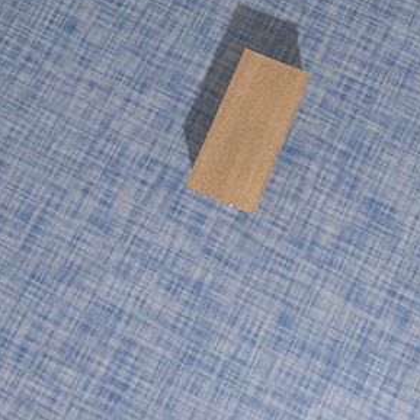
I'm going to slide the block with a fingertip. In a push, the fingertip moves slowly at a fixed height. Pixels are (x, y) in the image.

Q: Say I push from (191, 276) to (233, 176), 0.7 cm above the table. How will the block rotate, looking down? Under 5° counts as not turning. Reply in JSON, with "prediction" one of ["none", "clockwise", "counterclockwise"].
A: {"prediction": "none"}
